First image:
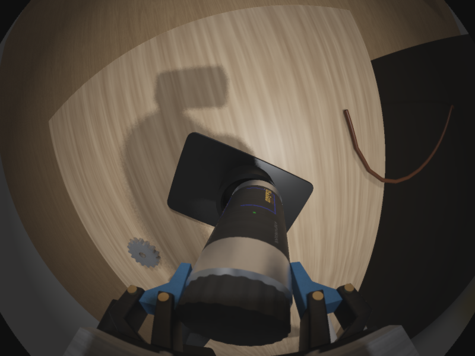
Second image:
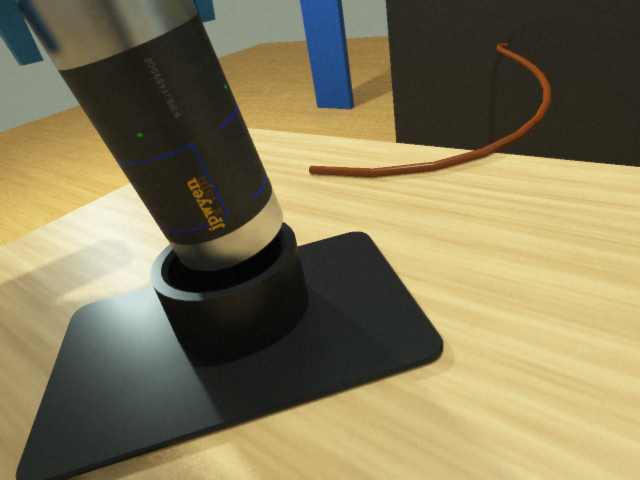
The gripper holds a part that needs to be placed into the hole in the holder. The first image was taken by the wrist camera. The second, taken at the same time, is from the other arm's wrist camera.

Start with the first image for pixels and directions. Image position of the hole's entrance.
(248,204)
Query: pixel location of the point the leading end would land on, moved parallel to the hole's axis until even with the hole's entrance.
(255,201)
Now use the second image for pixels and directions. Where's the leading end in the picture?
(232,235)
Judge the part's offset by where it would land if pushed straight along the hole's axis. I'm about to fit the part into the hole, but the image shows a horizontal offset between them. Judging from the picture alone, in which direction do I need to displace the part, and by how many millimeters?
Left, 5.6 mm.
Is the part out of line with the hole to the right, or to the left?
right
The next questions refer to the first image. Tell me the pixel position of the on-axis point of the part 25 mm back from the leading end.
(253,217)
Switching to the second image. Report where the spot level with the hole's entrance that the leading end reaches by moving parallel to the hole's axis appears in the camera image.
(235,242)
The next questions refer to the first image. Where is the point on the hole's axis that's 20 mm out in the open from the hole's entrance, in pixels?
(249,215)
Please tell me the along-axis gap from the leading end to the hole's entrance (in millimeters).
3.6
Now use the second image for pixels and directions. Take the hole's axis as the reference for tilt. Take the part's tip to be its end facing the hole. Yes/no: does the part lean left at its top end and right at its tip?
yes
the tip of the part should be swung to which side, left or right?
left
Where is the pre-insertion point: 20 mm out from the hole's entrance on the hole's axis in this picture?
(209,209)
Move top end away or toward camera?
away
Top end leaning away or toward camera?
toward
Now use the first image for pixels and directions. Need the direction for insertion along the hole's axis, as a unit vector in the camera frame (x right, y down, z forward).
[0.01, -0.31, 0.95]
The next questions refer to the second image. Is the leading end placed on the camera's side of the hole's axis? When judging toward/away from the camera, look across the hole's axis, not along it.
No
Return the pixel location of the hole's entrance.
(223,252)
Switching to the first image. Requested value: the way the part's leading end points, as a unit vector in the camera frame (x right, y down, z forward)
[0.17, -0.30, 0.94]
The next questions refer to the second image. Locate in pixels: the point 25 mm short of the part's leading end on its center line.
(206,186)
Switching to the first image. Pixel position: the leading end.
(256,203)
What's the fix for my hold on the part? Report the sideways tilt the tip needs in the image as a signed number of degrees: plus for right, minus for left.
-9.2°
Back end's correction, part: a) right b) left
a
